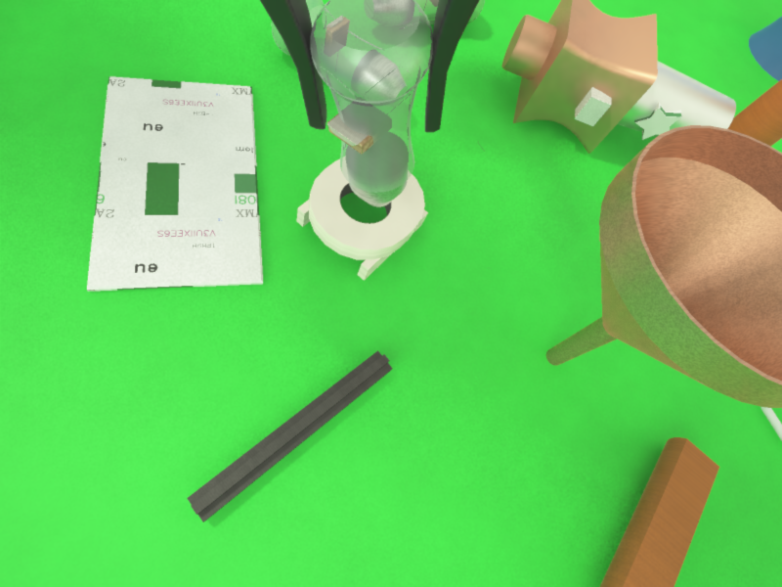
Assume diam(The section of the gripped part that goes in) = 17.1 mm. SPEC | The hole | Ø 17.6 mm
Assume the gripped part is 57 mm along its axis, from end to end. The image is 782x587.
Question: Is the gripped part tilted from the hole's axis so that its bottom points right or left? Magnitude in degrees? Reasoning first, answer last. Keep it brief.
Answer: Bottom at [378, 194]
50 mm back along its center line: [372, 49]
If it were straight, that would be at [428, 51]
The difference has a component of 54.4 px left
At about 4.86 px/mm, that's 54.4 / 4.86 = 11.2 mm
Its back end leans asin(11.2 / 50) = 13° that way, so its bottom points right
Answer: 13° right
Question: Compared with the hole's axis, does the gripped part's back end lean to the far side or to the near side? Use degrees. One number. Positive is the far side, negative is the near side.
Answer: -4
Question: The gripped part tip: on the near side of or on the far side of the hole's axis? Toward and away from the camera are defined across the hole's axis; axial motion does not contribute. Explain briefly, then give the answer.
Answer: Bottom at [378, 194], hole at [365, 201]
Gap along the axis ≈ 12.1 mm
Pushed straight in, it lands at [371, 216]
Its miss has a component of 12.6 px to the near side
Scale that way ≈ 2.47 px/mm
Offset = 12.6 / 2.47 = 5.1 mm
Answer: Near side
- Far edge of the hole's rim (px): [372, 181]
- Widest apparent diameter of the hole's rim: 53 px
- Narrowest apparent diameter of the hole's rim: 43 px
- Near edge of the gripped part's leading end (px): [375, 206]
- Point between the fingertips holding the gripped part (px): [375, 122]
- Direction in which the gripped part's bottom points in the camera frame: [0.00, 0.40, 0.92]
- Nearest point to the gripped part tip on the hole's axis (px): [373, 178]
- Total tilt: 14°
